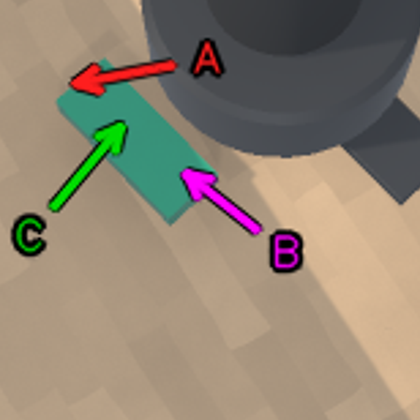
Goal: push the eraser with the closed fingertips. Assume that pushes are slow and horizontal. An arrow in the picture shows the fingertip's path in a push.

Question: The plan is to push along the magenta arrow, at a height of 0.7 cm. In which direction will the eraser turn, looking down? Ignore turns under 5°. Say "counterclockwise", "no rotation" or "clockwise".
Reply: no rotation
